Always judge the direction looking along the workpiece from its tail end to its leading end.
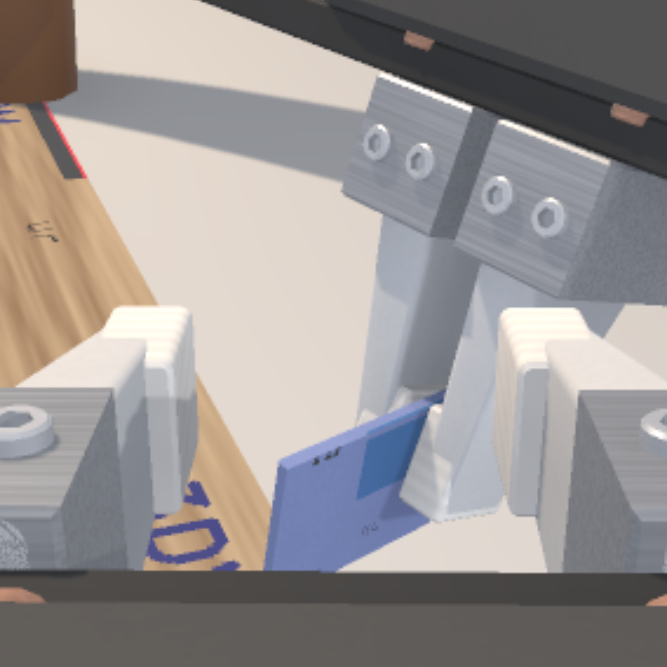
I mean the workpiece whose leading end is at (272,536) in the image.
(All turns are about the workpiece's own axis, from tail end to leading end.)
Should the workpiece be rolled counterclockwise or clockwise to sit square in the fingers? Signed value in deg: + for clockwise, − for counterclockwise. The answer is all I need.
5
